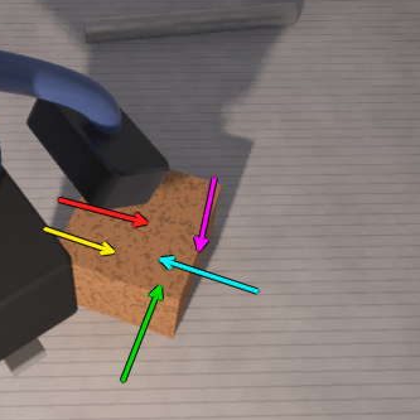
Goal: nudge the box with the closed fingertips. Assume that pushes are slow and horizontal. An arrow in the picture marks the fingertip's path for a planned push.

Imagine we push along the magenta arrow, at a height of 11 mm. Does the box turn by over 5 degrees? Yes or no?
Yes
